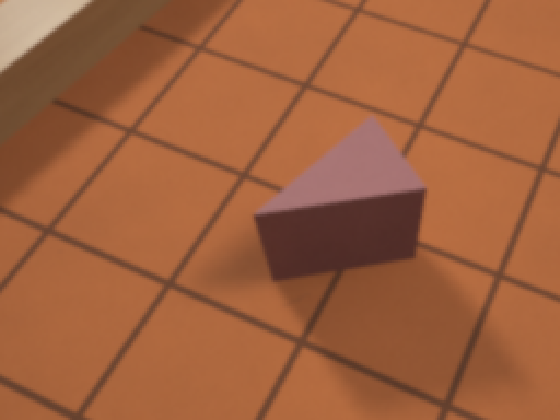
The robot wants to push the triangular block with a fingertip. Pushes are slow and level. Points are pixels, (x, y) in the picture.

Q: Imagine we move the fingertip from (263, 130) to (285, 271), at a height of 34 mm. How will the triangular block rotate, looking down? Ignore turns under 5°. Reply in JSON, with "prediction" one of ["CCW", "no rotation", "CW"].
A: {"prediction": "CCW"}
